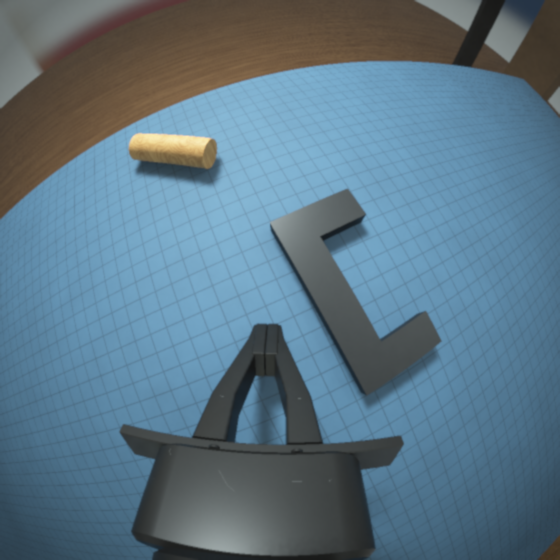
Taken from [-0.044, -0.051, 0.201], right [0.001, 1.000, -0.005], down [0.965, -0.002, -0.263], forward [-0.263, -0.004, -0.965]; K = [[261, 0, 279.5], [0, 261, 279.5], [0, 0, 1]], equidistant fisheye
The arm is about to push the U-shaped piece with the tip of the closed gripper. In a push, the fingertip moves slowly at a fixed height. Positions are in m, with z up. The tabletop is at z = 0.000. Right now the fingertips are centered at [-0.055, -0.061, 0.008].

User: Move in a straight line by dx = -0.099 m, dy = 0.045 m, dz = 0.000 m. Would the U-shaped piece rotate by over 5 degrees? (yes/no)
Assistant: yes
